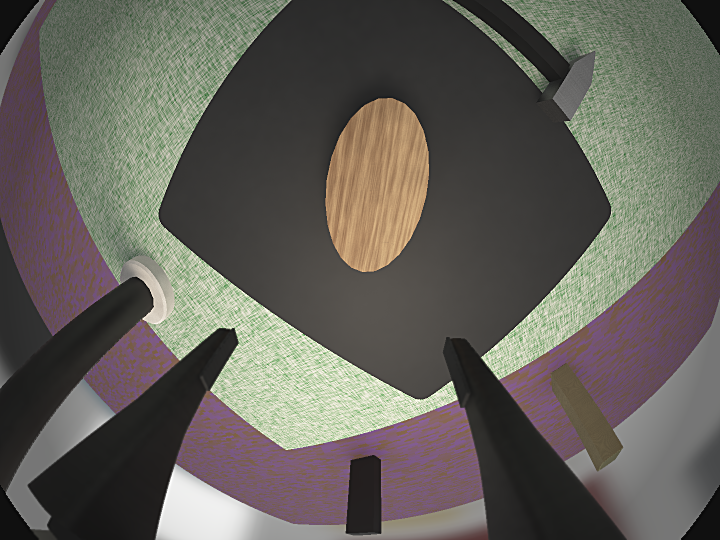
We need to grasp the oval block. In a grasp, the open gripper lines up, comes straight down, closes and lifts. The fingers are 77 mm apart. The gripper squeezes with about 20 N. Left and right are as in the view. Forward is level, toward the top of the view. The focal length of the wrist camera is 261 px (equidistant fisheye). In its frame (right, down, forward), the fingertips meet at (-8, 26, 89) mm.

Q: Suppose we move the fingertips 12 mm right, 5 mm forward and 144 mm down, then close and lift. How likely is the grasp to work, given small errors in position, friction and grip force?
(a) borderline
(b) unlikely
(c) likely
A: c
